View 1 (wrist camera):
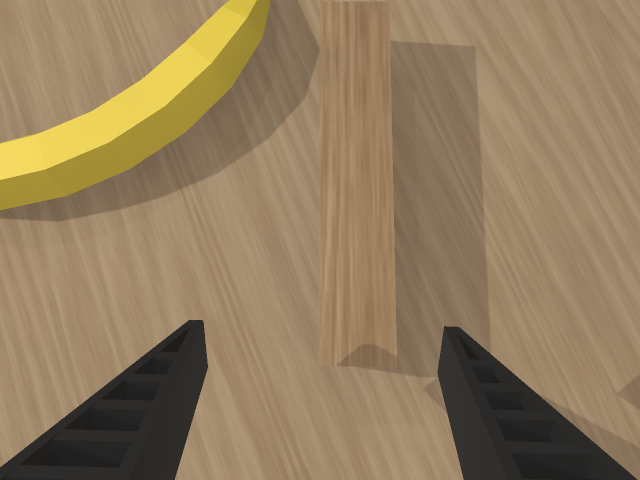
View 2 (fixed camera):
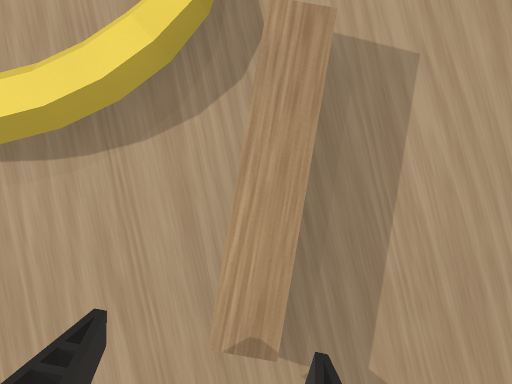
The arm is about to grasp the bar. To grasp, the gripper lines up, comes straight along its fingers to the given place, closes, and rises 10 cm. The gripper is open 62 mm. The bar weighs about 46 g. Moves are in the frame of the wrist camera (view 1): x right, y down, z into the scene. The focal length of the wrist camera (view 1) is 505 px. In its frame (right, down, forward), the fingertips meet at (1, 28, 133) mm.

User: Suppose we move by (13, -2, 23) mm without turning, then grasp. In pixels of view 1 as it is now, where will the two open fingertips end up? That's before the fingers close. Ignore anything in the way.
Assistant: (262, 323) and (463, 328)

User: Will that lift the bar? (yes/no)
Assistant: no

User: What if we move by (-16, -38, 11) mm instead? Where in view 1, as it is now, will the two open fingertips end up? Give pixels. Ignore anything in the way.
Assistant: (157, 203) and (373, 208)

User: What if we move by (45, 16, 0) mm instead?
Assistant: (374, 403) and (609, 409)
